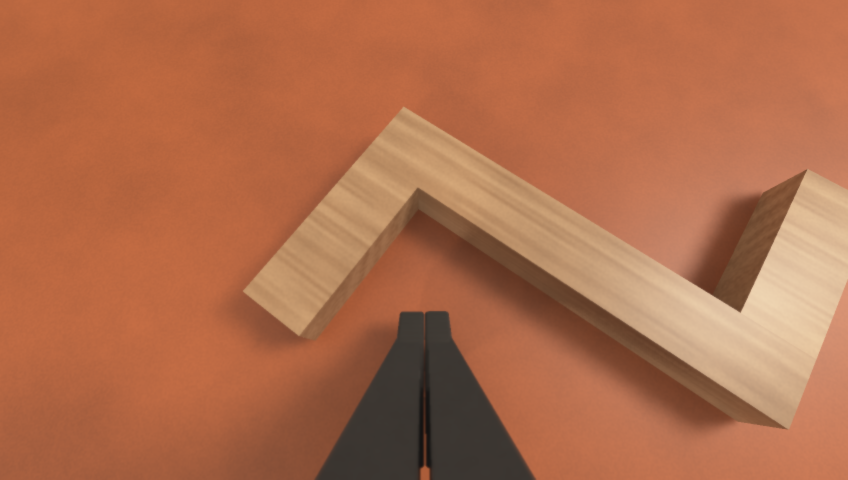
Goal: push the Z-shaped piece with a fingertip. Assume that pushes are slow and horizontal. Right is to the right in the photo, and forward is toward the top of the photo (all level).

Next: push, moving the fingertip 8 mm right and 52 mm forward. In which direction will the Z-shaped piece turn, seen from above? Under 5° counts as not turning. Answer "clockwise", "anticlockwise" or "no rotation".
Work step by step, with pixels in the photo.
The push goes from (424, 342) to (449, 173).
In the photo, it goes mostly up.
The center of mass is at (561, 255).
The push's line passes left of the center of mass.
Pushing up, left of the center of mass, turns it clockwise.
Answer: clockwise
